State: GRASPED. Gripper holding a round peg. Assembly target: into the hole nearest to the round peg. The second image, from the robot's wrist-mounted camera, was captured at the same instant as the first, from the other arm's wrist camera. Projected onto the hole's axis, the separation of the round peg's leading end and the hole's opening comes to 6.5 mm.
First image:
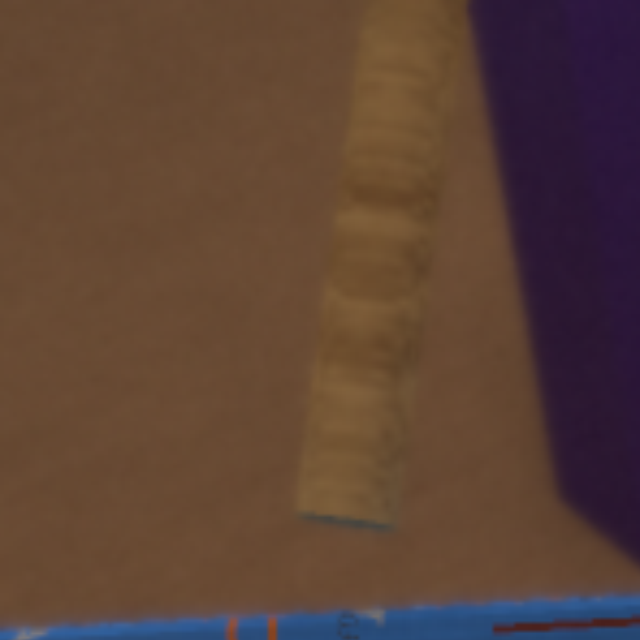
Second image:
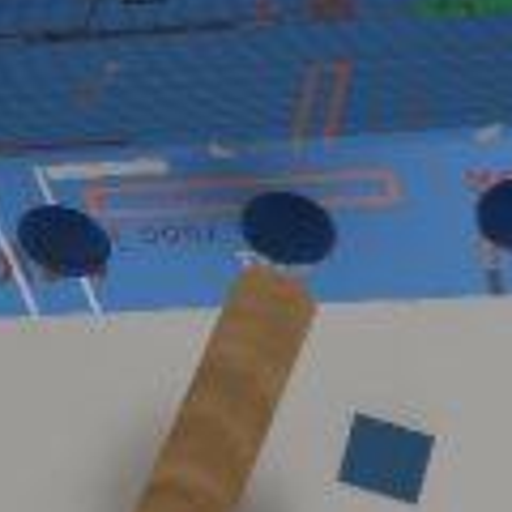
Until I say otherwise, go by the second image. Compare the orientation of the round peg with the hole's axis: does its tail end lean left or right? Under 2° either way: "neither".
Left
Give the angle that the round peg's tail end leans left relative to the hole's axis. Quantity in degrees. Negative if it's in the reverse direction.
7
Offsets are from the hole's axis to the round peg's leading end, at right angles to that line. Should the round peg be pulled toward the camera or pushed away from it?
pulled
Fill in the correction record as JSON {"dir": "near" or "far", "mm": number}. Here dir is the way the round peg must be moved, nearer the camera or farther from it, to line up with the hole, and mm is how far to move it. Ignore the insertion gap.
{"dir": "near", "mm": 1.5}
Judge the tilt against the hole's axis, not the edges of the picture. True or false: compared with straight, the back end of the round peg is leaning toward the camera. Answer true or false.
false
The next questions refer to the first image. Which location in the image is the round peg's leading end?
(345, 522)
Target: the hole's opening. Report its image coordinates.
(342, 611)
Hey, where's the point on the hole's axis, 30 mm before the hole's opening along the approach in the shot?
(316, 198)
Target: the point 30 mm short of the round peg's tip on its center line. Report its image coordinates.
(400, 125)
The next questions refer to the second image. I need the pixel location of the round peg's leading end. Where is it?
(276, 295)
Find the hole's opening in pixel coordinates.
(288, 230)
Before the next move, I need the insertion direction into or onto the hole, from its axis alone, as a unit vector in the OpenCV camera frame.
[0.12, -0.80, 0.58]
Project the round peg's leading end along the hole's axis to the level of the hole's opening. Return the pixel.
(288, 243)
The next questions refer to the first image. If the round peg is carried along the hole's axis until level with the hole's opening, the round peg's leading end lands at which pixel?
(351, 610)
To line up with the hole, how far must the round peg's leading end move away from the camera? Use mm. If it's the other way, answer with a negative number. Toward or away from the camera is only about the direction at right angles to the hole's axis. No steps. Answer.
-1.4
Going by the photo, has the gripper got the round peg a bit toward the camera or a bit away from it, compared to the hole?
A bit away from the camera, 1.4 mm.
